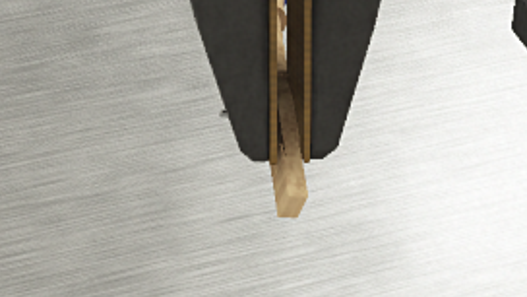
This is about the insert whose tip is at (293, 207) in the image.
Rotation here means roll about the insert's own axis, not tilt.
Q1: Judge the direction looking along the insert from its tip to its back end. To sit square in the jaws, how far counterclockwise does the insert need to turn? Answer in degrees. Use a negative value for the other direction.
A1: 11
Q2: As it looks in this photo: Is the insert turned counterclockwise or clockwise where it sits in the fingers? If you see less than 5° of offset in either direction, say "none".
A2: clockwise
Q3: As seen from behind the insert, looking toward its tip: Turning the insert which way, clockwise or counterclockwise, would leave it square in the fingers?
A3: clockwise
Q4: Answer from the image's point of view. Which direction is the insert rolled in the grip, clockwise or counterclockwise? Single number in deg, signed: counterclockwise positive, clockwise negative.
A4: -11
